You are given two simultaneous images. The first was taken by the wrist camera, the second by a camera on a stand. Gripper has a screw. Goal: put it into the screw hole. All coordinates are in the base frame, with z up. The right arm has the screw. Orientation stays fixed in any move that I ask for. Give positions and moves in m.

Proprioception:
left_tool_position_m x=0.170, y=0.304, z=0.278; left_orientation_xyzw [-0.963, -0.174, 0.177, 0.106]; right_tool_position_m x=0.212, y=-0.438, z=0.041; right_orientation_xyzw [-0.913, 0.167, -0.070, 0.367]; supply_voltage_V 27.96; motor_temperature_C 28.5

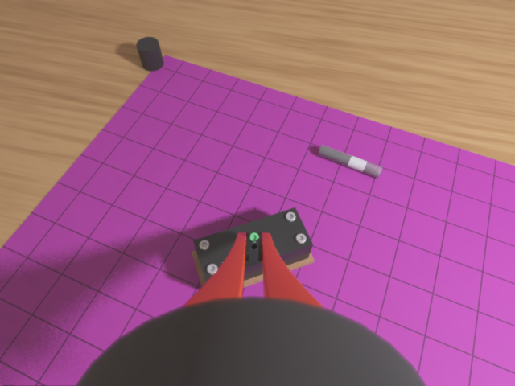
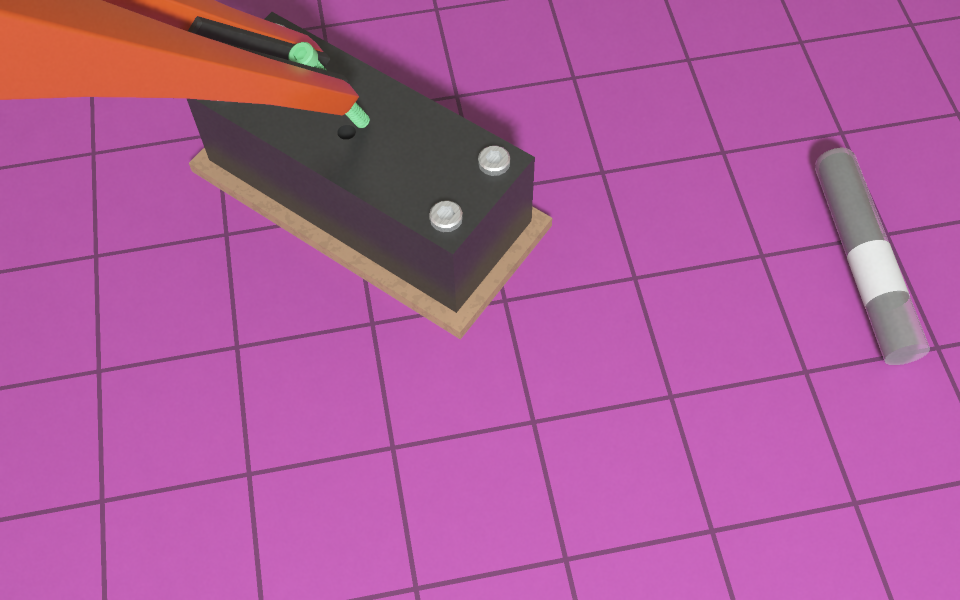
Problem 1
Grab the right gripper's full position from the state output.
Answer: x=0.212, y=-0.438, z=0.041
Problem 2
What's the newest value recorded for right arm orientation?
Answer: [-0.913, 0.167, -0.070, 0.367]
